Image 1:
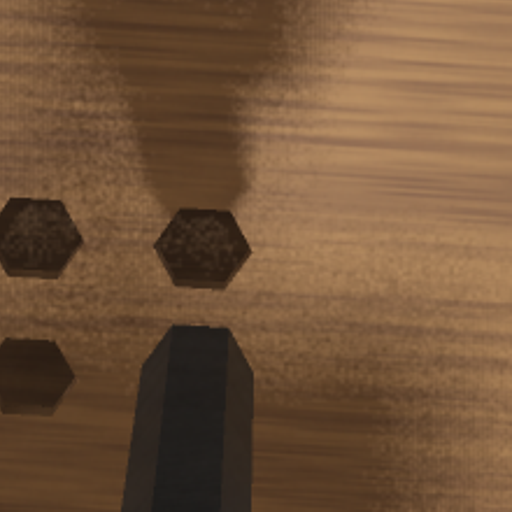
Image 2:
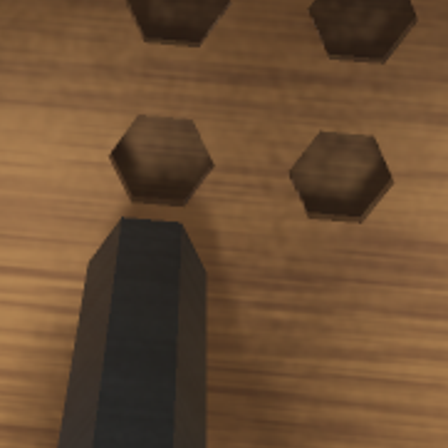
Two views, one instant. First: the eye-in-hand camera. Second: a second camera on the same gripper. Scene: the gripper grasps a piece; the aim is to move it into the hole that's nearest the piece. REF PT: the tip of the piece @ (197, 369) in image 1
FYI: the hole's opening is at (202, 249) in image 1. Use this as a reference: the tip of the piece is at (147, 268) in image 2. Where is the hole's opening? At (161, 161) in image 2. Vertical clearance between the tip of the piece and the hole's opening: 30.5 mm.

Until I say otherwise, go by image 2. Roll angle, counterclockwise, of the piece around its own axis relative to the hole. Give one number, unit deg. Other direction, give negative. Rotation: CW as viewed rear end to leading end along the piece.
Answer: 0

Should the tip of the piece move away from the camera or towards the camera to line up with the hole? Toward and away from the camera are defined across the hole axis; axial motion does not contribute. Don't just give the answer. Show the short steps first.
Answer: Image 2: leading end at (147, 268), hole at (161, 161)
Image 1: leading end at (197, 369), hole at (202, 249)
Let g be the gap along the axis, d the offset away from image 2's camera, and s the offset to the right in image 2
s ≈ -0.4 mm
In image 2 it looks 11.0 mm out along the axis: 0.33 g + 0.94 d = 11.0
In image 1 it looks 12.8 mm out along the axis: 0.45 g - 0.89 d = 12.8
Solving: g = 30.4 mm, d = 1.0 mm
Answer: Towards
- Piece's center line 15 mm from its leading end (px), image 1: (191, 449)
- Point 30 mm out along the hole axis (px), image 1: (193, 375)
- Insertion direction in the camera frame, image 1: [-0.01, -0.25, 0.97]
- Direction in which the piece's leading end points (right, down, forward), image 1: [-0.01, -0.25, 0.97]
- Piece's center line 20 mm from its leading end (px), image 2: (140, 350)
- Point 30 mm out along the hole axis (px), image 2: (152, 257)
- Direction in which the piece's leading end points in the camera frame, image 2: [0.05, -0.38, 0.92]
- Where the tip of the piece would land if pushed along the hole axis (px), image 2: (157, 169)
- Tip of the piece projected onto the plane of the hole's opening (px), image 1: (206, 241)

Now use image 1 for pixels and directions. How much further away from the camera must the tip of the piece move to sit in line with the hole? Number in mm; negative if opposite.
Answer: +1.0

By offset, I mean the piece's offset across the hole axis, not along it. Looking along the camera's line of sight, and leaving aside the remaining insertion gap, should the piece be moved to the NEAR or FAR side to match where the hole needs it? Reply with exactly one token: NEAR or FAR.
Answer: FAR
